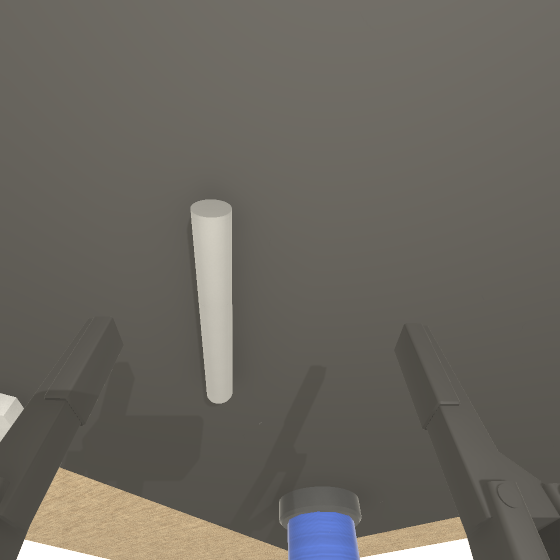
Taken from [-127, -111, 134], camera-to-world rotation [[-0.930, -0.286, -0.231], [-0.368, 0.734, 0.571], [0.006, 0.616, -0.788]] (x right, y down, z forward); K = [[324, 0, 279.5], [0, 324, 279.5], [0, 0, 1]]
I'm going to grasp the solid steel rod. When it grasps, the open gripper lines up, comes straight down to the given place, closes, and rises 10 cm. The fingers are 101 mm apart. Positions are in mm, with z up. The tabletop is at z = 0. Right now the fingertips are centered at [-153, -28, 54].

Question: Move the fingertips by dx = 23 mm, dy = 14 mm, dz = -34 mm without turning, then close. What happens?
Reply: The fingers miss it, and close on air.

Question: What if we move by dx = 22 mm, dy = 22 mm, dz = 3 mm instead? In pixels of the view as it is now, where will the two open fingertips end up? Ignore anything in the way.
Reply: [50, 361] and [319, 366]

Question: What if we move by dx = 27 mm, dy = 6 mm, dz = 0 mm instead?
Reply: [36, 322] and [324, 329]

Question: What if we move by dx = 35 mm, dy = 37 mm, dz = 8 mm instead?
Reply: [8, 385] and [274, 389]

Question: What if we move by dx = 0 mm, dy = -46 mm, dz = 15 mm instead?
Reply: [110, 254] and [524, 265]

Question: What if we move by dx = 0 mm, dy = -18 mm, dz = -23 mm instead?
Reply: [147, 257] and [408, 264]

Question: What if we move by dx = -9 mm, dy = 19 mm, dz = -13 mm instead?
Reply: [149, 342] and [382, 347]

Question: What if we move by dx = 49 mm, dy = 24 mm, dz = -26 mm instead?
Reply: [18, 292] and [253, 298]
